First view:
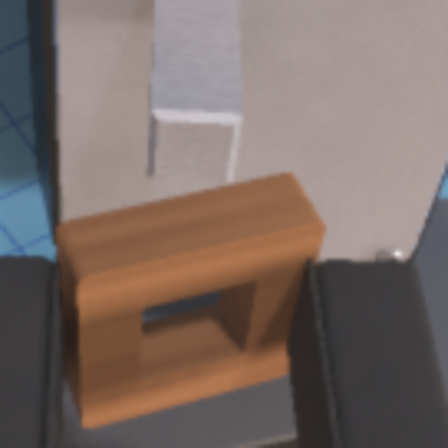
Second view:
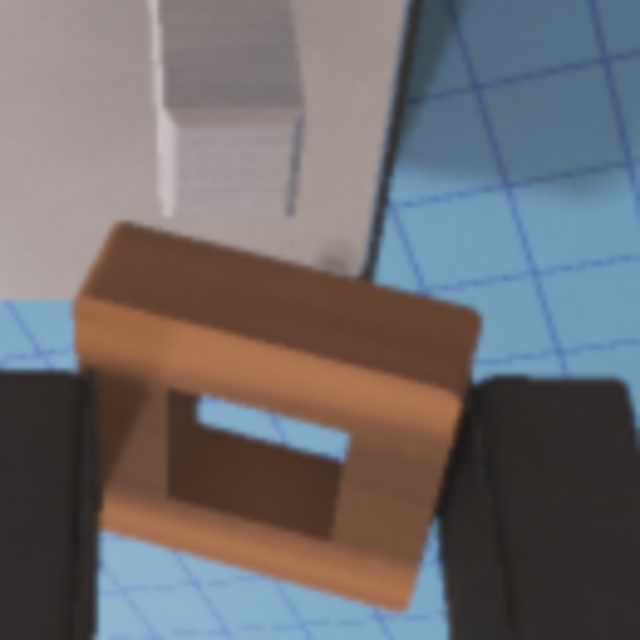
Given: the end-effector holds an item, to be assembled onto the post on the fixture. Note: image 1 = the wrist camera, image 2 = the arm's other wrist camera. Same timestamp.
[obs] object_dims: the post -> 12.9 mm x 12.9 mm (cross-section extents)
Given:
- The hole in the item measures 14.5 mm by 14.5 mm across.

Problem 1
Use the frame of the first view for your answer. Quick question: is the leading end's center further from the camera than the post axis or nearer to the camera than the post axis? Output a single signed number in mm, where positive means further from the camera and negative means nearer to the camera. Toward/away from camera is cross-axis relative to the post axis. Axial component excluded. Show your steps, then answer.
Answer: The first view: leading end at (171, 280), post at (193, 151)
The second view: leading end at (283, 388), post at (232, 172)
Let g be the gap along the axis, d the offset away from the first view's camera, and s the offset to the right in the first view
s ≈ -2.7 mm
In the first view it looks 15.9 mm out along the axis: 0.67 g + 0.74 d + 0.01 s = 15.9
In the second view it looks 18.0 mm out along the axis: 0.65 g - 0.75 d - 0.04 s = 18.0
Solving: g = 25.6 mm, d = -1.7 mm
Answer: -1.7
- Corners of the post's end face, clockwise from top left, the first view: (157, 119), (234, 124), (226, 181), (153, 177)
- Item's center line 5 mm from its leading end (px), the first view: (185, 309)
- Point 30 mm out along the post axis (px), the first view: (192, 315)
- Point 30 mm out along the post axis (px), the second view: (255, 418)
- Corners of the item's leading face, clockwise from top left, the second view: (111, 214), (487, 307), (429, 537), (120, 453)
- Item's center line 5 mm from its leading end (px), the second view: (266, 432)
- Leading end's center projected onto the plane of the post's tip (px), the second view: (261, 184)
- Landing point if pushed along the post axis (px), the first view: (174, 143)
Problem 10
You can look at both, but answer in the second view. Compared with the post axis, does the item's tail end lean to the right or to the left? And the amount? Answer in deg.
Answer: 21° left
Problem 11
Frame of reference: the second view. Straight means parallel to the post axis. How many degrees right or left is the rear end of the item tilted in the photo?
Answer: 21° left.
